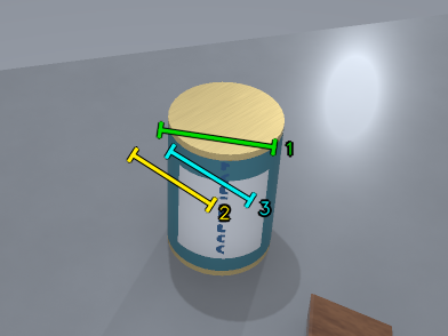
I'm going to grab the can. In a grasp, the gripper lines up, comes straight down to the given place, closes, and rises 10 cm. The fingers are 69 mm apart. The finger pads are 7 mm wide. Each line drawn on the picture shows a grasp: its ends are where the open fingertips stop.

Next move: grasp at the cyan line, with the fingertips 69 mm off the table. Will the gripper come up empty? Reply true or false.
true
